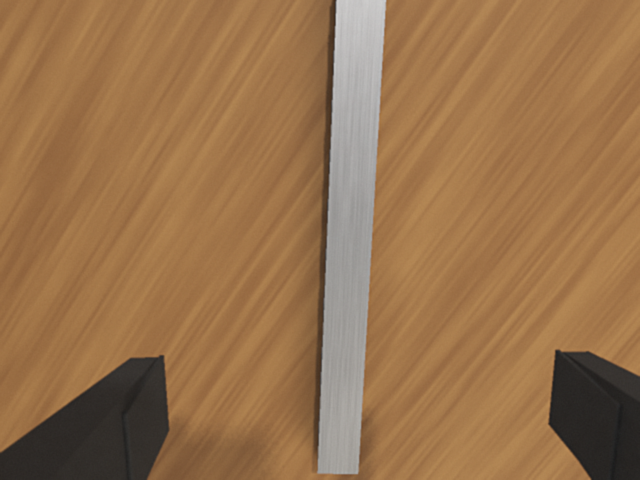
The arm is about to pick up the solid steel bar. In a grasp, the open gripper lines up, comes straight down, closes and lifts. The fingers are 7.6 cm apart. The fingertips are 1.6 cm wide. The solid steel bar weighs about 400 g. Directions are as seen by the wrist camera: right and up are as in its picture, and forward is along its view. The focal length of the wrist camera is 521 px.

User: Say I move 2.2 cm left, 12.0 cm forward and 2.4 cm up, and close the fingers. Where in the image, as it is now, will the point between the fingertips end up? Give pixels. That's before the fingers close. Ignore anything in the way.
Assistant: (288, 253)

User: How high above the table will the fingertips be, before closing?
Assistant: 0.7 cm

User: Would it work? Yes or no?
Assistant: Yes

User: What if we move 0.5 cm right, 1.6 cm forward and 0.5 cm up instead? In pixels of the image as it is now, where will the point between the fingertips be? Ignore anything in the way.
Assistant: (375, 347)

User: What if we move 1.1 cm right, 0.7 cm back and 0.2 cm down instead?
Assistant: (425, 412)

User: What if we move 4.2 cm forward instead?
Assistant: (348, 346)

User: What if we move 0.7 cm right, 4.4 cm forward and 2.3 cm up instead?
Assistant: (372, 263)

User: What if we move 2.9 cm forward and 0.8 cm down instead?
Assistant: (351, 389)

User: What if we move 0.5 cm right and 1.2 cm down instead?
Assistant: (386, 449)

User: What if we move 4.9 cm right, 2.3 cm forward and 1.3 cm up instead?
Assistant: (557, 310)
